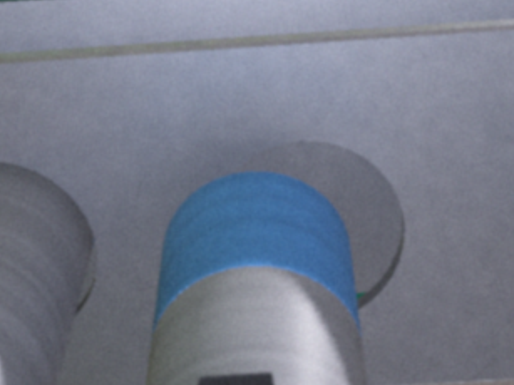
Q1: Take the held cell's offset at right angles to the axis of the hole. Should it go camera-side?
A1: No.
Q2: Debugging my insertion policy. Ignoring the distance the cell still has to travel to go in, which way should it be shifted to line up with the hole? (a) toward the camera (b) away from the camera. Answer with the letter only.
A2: b
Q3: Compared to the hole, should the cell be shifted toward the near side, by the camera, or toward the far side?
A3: Toward the far side, 2.0 mm.
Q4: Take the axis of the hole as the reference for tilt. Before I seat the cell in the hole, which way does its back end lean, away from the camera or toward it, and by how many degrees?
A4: Away from the camera, by 5 degrees.
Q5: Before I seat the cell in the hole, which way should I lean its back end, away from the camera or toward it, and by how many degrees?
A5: Toward the camera, by 5 degrees.
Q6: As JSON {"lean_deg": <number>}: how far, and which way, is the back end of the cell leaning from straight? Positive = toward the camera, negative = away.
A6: {"lean_deg": -5}
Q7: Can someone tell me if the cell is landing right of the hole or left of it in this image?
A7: It's landing left of it.
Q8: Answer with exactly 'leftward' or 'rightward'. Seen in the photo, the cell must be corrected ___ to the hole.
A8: rightward
